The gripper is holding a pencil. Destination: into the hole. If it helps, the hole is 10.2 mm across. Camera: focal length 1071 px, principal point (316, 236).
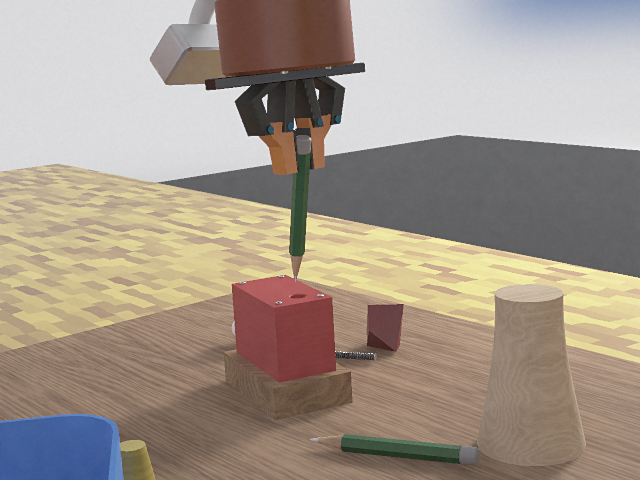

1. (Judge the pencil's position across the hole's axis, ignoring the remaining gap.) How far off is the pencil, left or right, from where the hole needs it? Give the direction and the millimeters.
1.2 mm left
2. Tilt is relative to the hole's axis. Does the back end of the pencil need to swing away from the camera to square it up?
Yes
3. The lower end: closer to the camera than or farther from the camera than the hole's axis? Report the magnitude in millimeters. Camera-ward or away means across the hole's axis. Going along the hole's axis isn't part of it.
Can't tell exactly from this view: probably between 7.0 mm closer and 4.0 mm farther. I'd look again from closer, or from another side.
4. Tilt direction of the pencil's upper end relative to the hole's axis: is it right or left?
right
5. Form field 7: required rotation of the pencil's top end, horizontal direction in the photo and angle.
Left, 6°
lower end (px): (295, 281)
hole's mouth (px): (298, 296)
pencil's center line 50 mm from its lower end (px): (299, 208)
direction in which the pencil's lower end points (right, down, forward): [-0.06, 0.89, 0.44]
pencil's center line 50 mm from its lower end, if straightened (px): (290, 202)
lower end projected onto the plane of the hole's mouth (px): (296, 295)
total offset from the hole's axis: 1.7 mm
